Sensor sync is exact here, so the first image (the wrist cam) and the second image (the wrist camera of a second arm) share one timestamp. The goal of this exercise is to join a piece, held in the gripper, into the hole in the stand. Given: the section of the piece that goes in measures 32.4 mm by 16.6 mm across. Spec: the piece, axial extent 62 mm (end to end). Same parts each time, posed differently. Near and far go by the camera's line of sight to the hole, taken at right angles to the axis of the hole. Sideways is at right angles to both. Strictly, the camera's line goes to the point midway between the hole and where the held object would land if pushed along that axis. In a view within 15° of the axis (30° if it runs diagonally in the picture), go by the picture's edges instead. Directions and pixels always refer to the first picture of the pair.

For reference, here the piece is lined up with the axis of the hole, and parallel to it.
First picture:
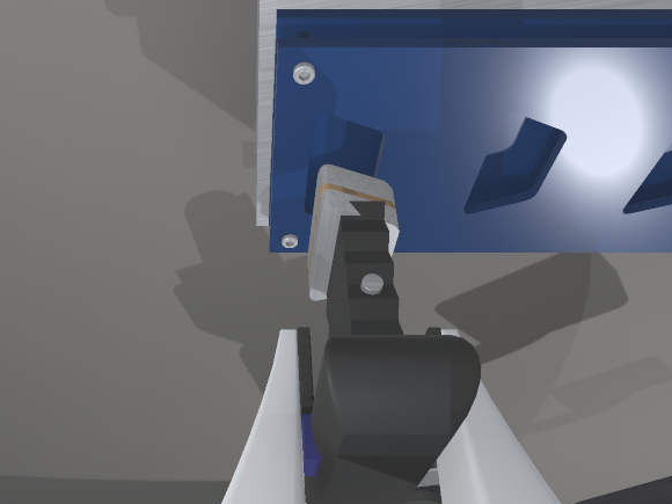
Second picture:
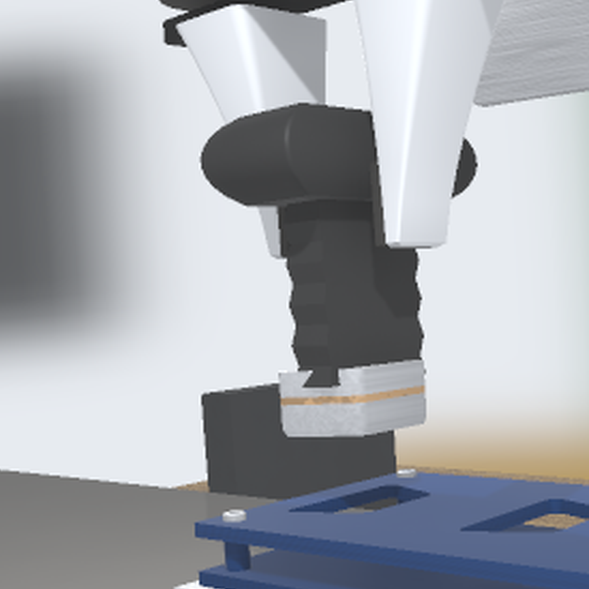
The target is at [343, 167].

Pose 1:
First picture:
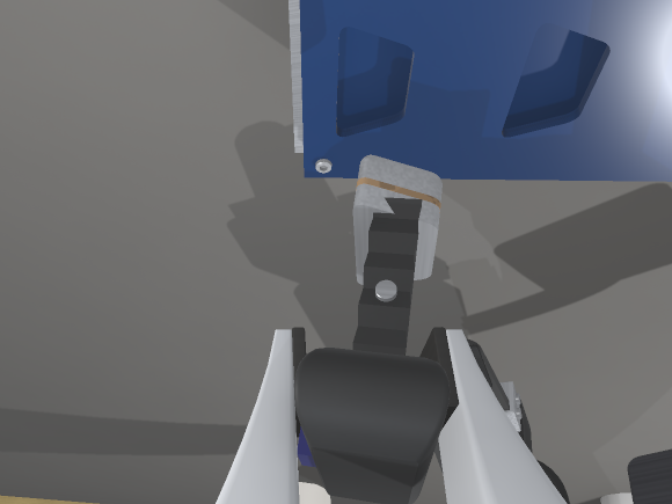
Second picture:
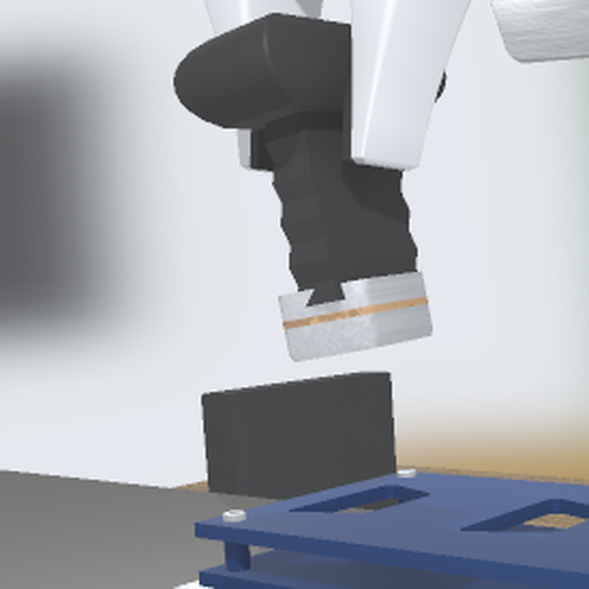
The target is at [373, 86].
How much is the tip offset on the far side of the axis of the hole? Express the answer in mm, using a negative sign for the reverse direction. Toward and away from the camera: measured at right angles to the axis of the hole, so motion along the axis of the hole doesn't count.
4.5
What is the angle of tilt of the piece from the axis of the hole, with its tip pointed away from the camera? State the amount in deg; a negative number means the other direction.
-3
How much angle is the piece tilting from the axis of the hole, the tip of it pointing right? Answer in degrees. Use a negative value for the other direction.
6
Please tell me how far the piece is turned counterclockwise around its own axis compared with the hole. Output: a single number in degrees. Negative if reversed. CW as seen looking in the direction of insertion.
4

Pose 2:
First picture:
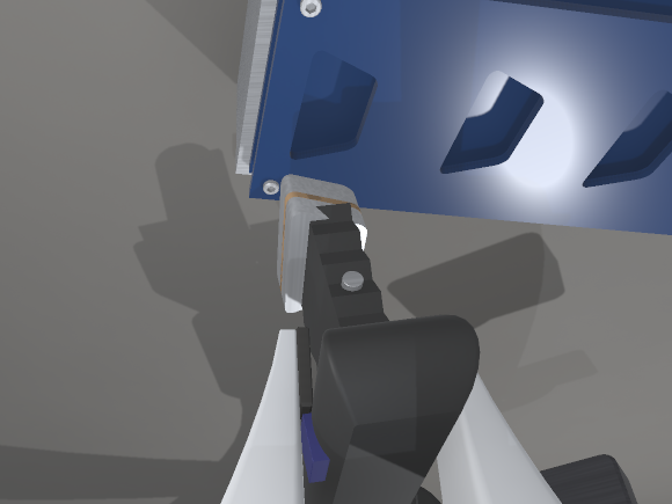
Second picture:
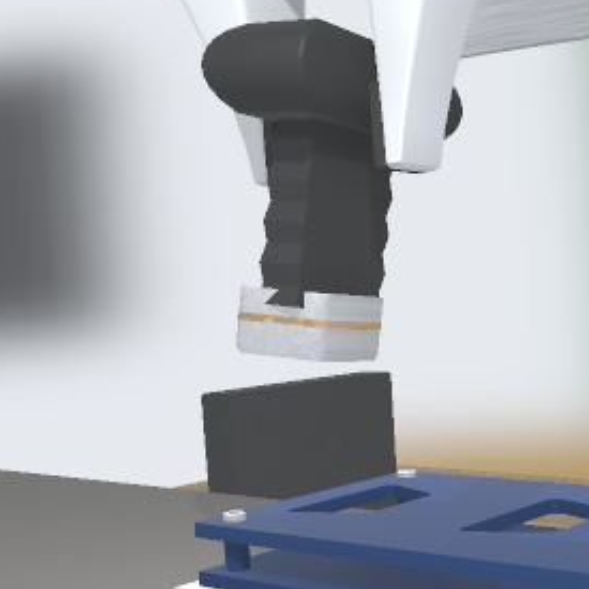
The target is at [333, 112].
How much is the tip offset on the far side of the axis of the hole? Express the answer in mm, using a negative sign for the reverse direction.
5.7
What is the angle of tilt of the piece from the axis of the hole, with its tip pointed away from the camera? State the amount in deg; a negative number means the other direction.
3
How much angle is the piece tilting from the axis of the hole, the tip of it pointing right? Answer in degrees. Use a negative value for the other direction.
-9
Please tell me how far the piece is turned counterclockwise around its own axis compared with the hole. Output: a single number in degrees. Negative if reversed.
7

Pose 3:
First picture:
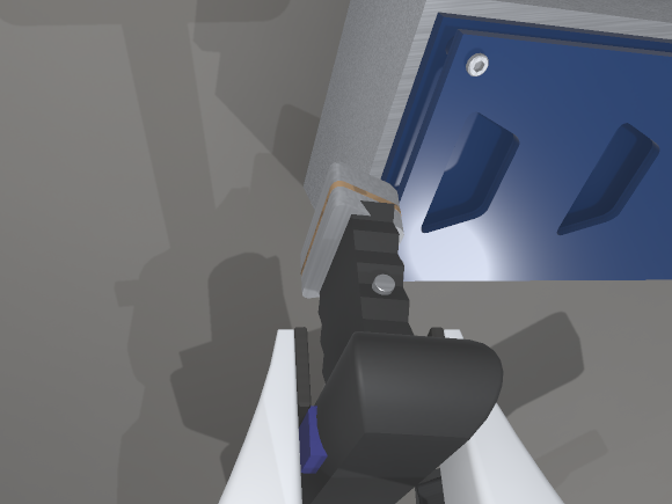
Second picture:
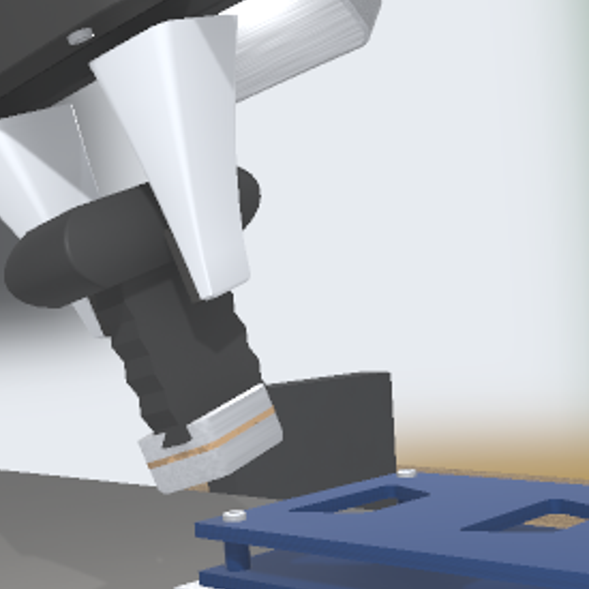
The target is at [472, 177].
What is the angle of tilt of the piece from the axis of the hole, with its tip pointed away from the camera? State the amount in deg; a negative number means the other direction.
-4
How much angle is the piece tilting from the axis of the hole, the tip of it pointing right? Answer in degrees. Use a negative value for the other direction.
18
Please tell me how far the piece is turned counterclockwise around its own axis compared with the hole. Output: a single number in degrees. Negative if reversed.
3
